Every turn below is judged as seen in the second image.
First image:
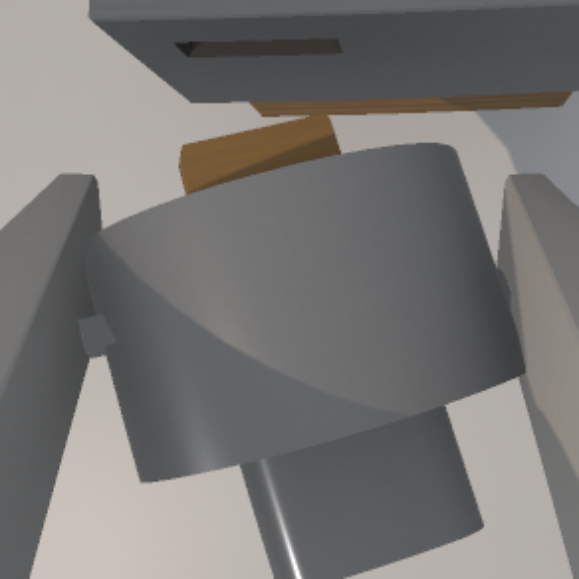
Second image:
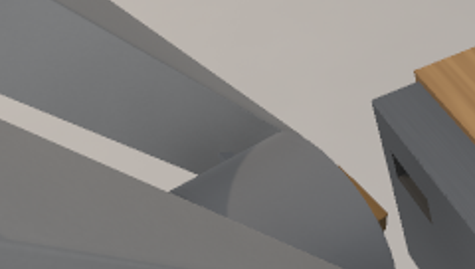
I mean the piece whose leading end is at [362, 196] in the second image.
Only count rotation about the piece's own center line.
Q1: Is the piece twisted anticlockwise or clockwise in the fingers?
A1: Clockwise

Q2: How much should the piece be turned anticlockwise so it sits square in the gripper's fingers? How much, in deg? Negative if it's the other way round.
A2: 9
